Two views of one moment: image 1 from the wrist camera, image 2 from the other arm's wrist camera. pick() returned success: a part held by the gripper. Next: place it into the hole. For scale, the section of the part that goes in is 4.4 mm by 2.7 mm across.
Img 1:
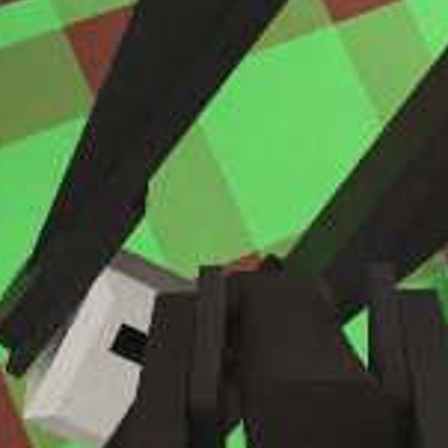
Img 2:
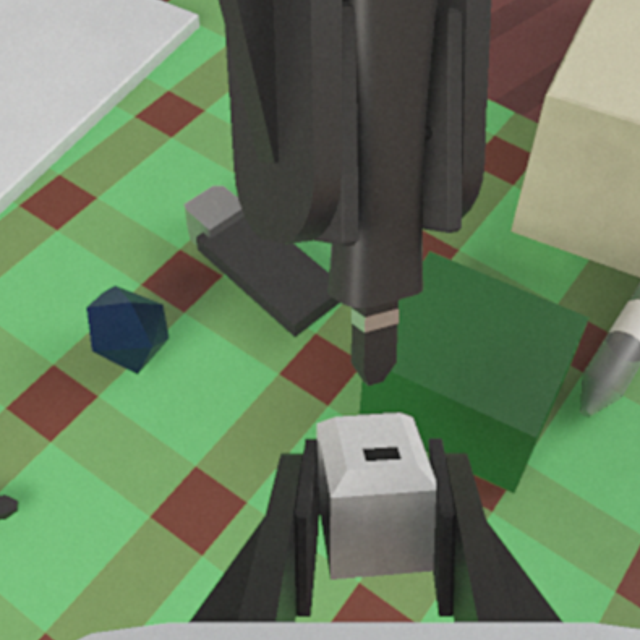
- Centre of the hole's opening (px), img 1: (137, 346)
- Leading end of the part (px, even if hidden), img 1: (258, 279)
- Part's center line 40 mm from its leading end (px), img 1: (313, 413)
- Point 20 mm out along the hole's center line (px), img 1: (143, 406)
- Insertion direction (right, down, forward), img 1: [-0.12, -0.04, 0.99]
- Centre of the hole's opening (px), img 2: (381, 453)
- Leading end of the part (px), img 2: (373, 381)
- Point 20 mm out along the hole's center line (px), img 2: (386, 323)
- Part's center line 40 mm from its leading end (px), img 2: (383, 27)
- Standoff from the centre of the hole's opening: 20.2 mm
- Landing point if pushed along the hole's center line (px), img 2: (369, 527)
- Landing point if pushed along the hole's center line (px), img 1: (239, 233)
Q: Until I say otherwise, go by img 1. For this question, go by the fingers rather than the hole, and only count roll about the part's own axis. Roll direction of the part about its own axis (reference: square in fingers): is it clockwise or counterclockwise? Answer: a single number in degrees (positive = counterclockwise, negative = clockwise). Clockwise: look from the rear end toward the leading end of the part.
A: -4
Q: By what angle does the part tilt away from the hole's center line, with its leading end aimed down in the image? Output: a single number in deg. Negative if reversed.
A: 0
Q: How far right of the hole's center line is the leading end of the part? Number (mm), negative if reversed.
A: 10.7
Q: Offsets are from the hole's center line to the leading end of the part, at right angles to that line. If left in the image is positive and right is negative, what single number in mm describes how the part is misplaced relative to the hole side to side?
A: -10.7 mm
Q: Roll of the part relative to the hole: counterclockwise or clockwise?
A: Counterclockwise
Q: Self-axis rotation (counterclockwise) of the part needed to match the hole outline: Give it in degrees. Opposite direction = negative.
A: -25
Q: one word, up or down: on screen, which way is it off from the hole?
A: up
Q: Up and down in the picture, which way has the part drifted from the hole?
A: Up
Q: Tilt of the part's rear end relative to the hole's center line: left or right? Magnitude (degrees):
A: 0°
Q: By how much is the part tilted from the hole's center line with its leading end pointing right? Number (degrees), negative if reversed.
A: 0
